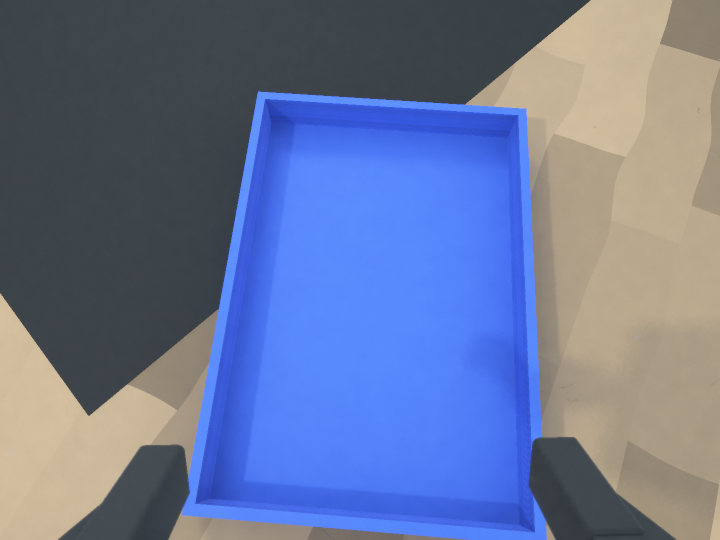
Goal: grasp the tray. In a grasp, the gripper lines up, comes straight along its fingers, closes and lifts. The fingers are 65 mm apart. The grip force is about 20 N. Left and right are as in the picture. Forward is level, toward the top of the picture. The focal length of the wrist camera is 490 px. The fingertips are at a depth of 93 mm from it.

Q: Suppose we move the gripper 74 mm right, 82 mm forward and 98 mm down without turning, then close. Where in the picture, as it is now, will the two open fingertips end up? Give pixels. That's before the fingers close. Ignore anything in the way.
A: [454, 257] and [602, 254]

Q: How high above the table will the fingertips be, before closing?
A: 16 mm

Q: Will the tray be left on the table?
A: No

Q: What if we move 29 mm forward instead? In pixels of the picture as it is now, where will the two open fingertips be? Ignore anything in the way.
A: [204, 320] and [513, 315]
